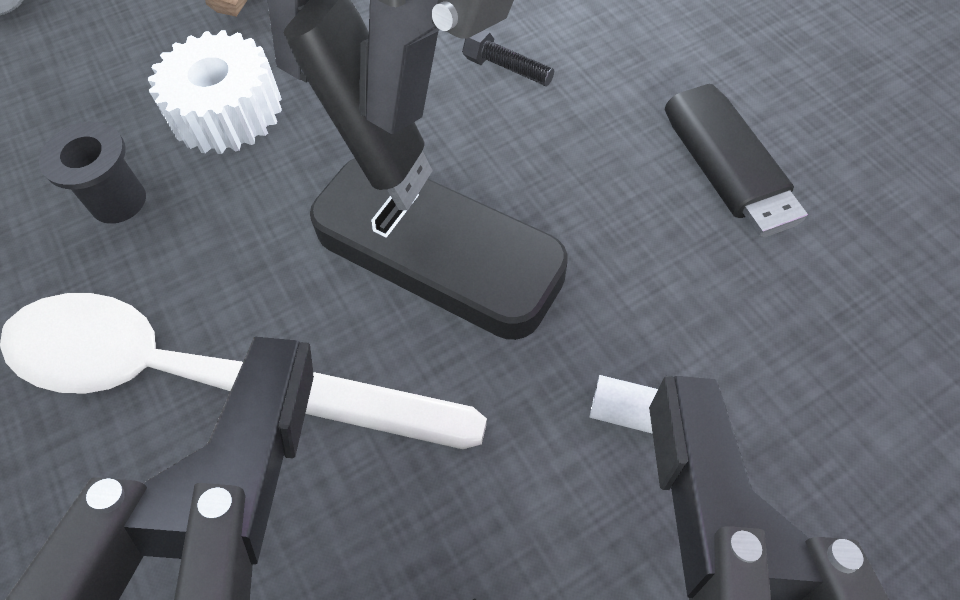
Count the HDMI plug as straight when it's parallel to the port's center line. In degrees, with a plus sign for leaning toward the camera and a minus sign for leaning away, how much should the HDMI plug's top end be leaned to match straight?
+14°
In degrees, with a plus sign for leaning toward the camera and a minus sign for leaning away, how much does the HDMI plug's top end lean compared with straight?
-14°
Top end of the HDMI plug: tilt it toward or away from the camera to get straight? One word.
toward
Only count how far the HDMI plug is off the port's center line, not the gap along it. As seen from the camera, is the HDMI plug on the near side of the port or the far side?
near
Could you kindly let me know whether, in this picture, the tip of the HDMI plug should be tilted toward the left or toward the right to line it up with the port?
The tip should be tilted toward the left.
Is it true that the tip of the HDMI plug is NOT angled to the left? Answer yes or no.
yes
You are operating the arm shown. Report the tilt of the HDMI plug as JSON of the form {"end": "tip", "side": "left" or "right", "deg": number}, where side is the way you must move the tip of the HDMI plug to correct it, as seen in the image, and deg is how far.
{"end": "tip", "side": "left", "deg": 15}
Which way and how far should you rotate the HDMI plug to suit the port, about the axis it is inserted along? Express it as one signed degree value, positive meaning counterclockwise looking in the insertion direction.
-7°
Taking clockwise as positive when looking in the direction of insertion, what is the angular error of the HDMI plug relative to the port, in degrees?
-7°
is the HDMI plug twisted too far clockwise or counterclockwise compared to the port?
counterclockwise
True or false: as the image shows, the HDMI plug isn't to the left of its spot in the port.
True
